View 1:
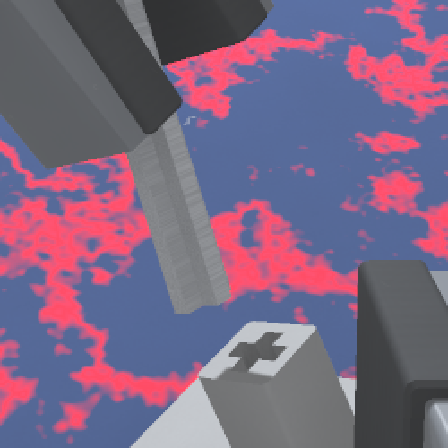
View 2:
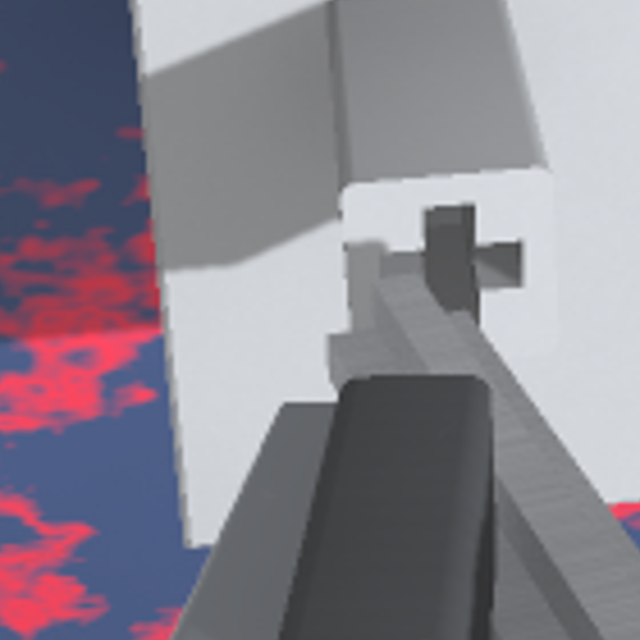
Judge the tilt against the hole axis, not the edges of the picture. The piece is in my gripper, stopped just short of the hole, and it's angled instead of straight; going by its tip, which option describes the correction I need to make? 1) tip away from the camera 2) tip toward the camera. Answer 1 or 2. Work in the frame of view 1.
1

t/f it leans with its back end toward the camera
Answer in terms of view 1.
false

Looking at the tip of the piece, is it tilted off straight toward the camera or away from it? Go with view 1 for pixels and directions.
Toward

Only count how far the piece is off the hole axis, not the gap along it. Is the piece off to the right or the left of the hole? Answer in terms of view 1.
It's off to the left.

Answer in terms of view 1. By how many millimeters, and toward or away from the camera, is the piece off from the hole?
1.5 mm toward the camera.

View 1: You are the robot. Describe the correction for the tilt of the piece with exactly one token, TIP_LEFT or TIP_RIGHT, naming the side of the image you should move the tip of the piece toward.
TIP_RIGHT

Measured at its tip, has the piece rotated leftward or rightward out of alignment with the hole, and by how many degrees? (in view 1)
Leftward, 7°

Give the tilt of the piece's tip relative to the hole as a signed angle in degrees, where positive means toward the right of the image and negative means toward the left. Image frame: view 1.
-7°
